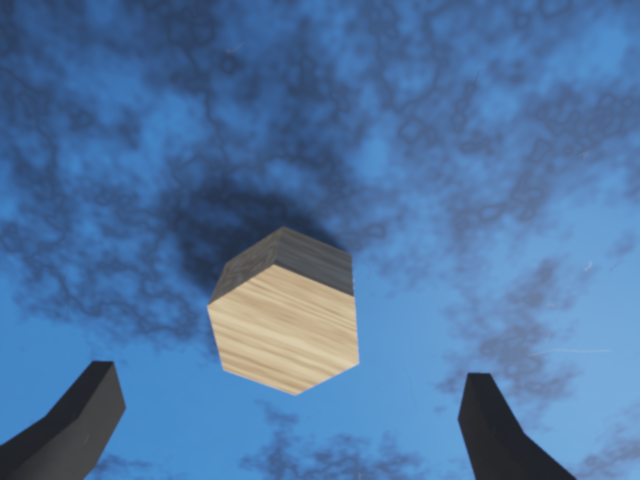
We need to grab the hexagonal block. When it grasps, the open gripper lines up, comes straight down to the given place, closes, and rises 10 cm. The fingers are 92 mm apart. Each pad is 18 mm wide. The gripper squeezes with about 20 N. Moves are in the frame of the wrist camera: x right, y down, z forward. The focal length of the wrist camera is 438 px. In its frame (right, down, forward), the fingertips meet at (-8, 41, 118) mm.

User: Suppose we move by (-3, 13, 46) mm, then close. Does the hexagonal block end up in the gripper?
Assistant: No.
